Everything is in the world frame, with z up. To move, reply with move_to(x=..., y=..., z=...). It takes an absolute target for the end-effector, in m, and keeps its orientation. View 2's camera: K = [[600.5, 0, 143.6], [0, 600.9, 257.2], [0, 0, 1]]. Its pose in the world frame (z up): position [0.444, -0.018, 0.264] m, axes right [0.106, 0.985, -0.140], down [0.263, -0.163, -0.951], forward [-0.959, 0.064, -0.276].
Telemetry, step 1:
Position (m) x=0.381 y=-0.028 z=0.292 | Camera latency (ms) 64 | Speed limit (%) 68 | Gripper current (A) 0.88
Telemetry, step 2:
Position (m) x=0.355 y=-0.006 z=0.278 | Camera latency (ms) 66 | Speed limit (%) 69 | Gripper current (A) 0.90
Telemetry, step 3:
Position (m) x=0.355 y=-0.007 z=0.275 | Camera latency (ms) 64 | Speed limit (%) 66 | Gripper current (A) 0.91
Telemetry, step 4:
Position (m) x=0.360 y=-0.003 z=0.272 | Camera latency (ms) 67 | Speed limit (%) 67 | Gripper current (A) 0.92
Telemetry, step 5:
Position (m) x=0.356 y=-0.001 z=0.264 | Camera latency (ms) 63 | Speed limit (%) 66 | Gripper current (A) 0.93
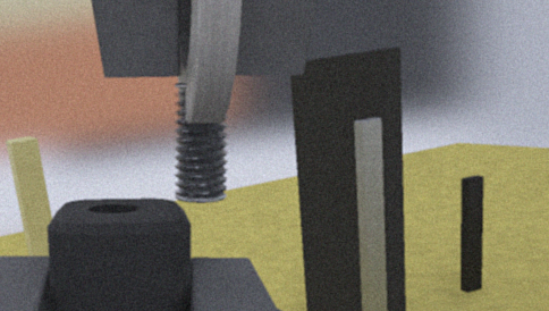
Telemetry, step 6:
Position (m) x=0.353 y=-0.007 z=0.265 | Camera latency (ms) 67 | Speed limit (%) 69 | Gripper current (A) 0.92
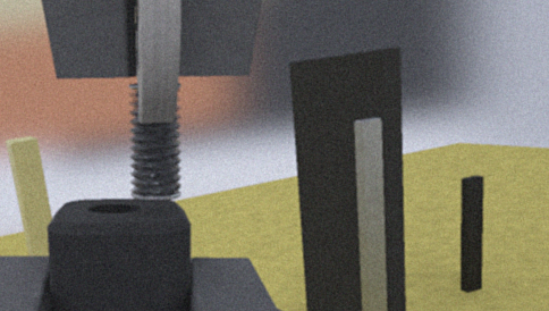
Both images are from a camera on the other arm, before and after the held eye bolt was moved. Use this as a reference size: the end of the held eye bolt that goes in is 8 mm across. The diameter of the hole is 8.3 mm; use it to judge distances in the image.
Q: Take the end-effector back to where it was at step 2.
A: move_to(x=0.355, y=-0.006, z=0.278)
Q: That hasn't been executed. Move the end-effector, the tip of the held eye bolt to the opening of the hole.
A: move_to(x=0.349, y=-0.014, z=0.263)
